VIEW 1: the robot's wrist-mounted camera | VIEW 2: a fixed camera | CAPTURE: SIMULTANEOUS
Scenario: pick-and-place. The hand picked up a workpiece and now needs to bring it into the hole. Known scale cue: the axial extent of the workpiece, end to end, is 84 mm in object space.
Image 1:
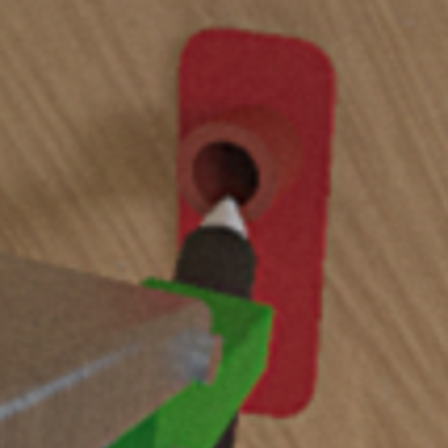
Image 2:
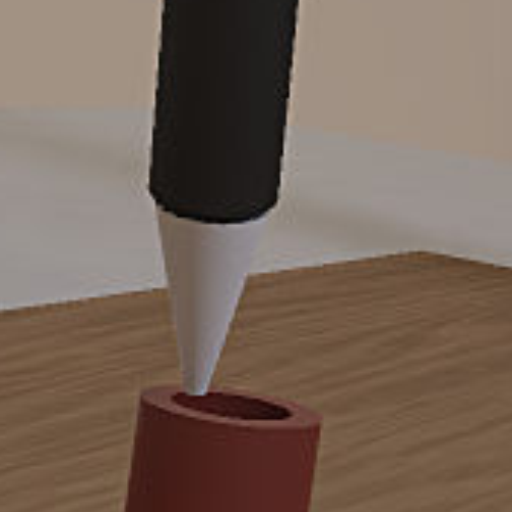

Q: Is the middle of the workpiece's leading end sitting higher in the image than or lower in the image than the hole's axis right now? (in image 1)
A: Lower
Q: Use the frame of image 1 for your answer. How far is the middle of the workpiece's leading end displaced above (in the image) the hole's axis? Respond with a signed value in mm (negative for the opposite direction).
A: -5
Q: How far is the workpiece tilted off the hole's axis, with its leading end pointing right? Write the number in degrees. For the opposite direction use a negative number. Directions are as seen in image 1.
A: -10
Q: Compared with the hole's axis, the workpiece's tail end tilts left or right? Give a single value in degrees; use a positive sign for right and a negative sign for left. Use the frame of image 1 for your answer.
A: 10
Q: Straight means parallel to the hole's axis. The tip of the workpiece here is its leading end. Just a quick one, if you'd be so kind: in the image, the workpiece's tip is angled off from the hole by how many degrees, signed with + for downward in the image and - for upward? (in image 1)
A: -11°
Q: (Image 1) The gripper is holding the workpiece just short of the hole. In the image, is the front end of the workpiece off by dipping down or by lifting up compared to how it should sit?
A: up
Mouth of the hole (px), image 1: [225, 175]
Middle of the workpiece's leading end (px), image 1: [228, 205]
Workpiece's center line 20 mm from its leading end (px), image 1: [218, 256]
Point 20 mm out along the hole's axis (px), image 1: [190, 200]
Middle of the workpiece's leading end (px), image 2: [195, 390]
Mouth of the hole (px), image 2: [230, 405]
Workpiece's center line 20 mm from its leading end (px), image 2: [212, 201]
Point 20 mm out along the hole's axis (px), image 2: [258, 208]
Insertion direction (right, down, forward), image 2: [-0.12, 0.98, 0.14]
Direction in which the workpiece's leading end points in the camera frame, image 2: [-0.05, 0.92, 0.38]
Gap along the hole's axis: 2 mm
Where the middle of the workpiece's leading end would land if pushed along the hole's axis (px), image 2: [192, 407]
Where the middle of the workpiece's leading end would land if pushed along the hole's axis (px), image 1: [230, 203]
